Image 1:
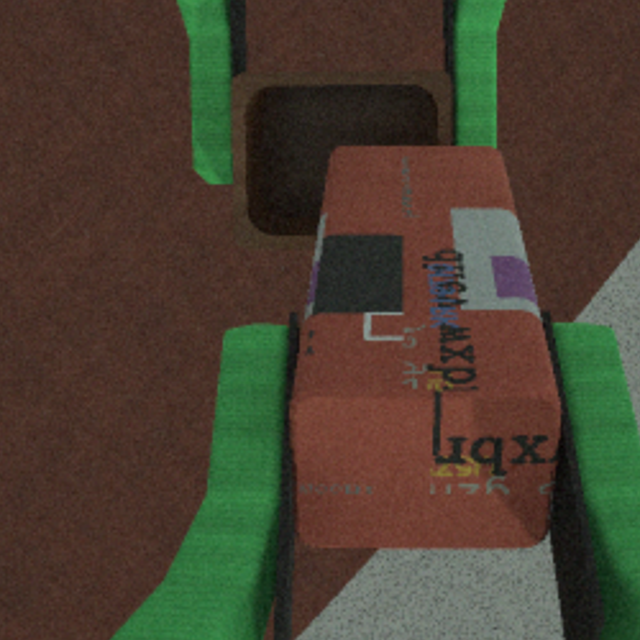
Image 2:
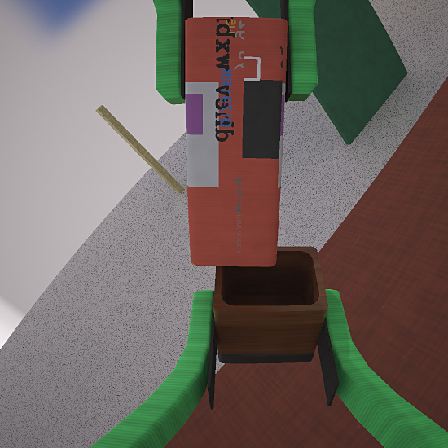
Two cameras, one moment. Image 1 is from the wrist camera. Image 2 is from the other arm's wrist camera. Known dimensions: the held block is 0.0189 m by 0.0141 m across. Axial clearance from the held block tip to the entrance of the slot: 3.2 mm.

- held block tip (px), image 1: (415, 204)
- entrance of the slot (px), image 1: (341, 160)
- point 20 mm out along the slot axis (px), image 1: (334, 176)
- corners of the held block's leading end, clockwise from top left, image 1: (329, 143), (503, 144), (498, 262), (330, 261)
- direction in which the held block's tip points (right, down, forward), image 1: [0.07, -0.29, 0.95]
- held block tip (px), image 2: (234, 252)
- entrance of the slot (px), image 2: (269, 276)
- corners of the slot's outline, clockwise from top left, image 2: (223, 250), (311, 250), (321, 304), (220, 305)
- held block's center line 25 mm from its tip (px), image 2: (235, 145)
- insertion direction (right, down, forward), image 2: [-0.01, 0.77, 0.64]
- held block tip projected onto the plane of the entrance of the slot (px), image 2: (234, 261)
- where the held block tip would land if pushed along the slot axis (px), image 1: (414, 201)

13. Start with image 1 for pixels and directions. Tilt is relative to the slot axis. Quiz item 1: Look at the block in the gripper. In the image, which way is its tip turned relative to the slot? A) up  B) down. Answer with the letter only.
A

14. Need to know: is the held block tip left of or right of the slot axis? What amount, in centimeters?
0.8 cm right

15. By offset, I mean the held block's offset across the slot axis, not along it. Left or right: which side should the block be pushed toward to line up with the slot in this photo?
left

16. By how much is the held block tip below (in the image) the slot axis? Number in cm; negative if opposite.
+0.5

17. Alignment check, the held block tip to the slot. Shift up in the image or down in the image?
up

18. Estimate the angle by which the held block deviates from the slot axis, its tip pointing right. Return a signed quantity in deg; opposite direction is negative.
+1

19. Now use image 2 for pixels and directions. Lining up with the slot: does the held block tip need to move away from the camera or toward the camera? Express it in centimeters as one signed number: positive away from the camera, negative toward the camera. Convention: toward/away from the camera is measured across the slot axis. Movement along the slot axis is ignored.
-0.4

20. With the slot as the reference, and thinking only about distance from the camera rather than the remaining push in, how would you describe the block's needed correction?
Closer to the camera

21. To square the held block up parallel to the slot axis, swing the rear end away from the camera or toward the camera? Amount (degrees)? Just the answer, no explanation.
16° toward

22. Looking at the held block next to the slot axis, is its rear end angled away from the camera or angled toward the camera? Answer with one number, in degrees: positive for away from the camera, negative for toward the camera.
+16
